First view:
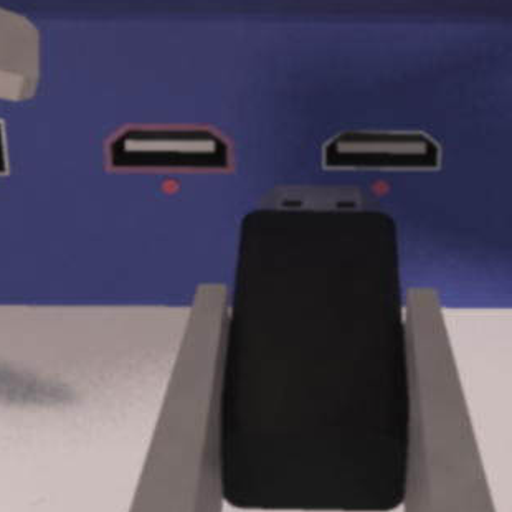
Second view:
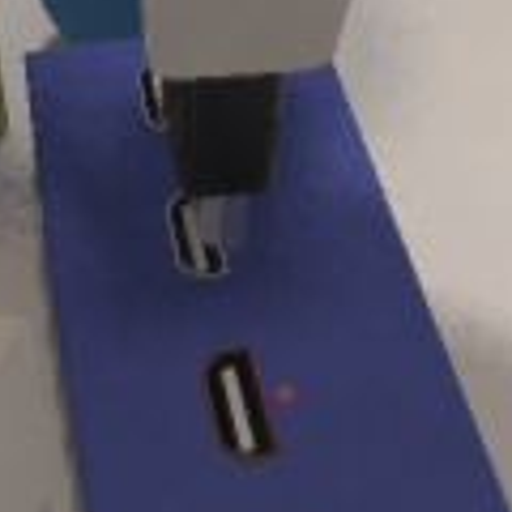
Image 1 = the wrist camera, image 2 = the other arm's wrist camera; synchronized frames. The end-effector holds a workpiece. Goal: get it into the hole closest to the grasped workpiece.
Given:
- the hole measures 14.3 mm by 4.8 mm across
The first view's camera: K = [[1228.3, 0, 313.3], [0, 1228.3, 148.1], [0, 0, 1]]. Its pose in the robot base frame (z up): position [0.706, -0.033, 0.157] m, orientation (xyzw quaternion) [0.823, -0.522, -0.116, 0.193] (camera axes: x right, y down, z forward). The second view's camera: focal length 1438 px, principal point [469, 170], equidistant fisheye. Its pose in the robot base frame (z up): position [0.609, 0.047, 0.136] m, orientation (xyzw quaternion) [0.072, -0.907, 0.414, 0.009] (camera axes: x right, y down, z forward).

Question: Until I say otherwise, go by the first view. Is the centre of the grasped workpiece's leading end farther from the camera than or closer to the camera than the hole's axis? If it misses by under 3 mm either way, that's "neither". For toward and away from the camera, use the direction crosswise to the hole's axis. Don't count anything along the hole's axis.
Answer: neither
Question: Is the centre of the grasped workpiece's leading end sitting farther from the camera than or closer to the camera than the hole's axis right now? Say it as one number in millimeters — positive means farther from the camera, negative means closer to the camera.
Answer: 0.3
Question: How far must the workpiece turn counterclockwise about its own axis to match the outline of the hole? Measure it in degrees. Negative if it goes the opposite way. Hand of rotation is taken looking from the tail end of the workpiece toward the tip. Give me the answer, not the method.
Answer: 0
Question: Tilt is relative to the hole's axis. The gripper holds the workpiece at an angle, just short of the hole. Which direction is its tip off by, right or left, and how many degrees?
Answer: Right, 2 degrees
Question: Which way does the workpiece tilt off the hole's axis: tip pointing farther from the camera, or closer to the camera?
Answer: closer
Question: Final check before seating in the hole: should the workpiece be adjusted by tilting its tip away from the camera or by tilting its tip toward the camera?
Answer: It should be adjusted by tilting its tip 5° away from the camera.
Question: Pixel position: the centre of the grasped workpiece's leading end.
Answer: [319, 200]
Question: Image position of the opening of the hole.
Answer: [381, 150]
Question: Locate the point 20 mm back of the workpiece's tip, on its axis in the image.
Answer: [317, 305]
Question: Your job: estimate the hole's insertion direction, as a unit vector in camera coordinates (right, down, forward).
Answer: [-0.01, -0.44, 0.90]
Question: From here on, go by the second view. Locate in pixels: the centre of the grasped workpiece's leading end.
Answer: [210, 206]
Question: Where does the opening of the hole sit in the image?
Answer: [194, 232]
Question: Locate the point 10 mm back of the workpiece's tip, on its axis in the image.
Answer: [215, 137]
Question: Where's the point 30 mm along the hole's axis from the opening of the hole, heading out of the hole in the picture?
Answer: [180, 27]
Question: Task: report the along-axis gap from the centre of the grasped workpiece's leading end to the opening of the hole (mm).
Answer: 11.3
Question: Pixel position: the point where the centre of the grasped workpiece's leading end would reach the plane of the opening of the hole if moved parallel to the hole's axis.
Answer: [215, 278]
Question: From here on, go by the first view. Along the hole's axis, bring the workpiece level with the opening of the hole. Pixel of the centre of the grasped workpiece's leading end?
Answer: [317, 157]
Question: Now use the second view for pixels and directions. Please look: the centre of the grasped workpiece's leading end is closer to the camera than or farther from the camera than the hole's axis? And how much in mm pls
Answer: 7.9 mm closer
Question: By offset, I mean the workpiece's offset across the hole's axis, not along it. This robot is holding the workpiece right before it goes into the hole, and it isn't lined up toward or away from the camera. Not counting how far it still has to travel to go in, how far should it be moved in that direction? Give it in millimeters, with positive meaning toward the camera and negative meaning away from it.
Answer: -7.9 mm
